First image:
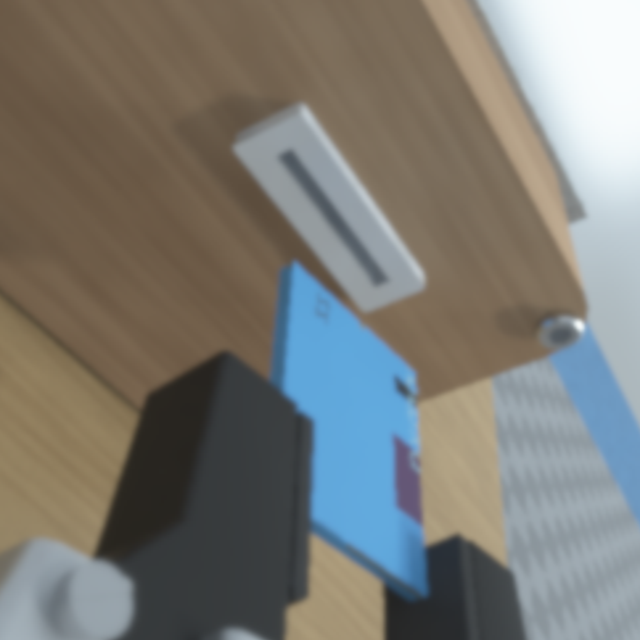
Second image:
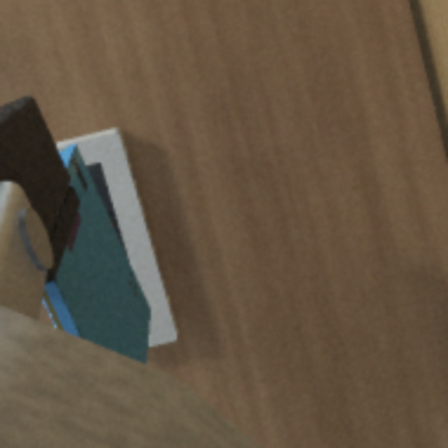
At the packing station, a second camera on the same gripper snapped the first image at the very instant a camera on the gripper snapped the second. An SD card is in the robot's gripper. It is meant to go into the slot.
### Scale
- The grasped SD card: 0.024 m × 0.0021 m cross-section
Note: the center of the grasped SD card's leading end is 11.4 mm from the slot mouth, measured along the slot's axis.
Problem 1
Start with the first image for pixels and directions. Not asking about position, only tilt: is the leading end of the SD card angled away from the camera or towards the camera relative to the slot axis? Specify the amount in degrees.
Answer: 0°
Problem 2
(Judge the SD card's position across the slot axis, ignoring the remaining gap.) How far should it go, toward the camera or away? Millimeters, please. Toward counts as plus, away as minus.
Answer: +6.4 mm
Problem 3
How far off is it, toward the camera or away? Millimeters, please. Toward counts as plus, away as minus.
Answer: -6.4 mm
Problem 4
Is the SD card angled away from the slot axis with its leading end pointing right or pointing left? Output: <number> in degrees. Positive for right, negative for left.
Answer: 0
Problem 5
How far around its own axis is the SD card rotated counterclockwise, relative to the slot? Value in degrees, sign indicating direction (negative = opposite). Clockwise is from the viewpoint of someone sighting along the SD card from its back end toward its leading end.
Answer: 8
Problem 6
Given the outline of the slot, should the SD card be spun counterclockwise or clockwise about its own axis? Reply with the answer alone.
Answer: Clockwise
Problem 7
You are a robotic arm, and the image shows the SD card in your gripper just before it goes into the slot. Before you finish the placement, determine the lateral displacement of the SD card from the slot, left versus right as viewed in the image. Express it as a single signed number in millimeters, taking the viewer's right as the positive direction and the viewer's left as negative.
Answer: +2.1 mm
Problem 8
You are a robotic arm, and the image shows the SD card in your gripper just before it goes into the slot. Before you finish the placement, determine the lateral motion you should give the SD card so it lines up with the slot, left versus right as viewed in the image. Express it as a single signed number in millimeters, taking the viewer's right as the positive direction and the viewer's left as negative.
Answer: -2.1 mm
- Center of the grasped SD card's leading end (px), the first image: [351, 322]
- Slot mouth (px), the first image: [335, 222]
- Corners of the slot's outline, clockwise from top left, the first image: [273, 156], [291, 148], [390, 280], [374, 287]
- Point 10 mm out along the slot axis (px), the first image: [334, 276]
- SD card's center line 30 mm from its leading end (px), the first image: [348, 533]
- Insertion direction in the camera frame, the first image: [0.00, -0.72, 0.70]
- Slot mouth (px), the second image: [115, 245]
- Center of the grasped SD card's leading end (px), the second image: [106, 229]
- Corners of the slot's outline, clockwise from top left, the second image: [83, 166], [100, 161], [147, 322], [130, 326]
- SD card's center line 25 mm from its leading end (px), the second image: [86, 321]
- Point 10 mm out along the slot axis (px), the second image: [110, 275]
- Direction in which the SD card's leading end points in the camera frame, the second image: [0.07, -0.17, 0.98]
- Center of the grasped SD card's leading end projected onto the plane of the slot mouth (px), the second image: [113, 199]
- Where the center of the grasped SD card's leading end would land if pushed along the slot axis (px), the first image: [351, 260]
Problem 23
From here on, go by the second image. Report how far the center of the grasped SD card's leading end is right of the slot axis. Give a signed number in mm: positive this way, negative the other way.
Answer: -1.6
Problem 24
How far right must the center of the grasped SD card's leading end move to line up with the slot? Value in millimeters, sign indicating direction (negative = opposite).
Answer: 1.6
